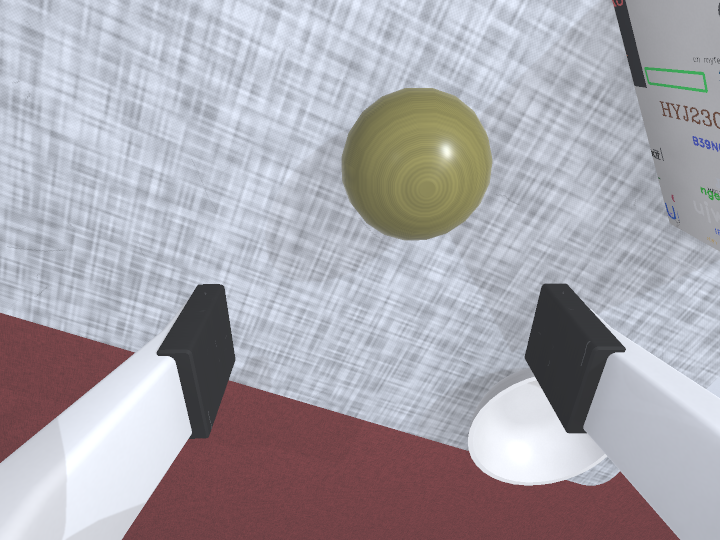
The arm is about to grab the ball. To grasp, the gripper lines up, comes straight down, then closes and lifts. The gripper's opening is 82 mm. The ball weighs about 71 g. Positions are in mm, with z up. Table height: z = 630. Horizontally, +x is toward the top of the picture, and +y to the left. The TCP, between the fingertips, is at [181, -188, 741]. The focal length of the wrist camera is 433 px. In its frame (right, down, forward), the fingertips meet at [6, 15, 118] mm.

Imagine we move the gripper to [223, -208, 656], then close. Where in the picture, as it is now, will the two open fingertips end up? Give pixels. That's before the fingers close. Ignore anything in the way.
[314, 111] and [517, 113]

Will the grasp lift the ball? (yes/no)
yes
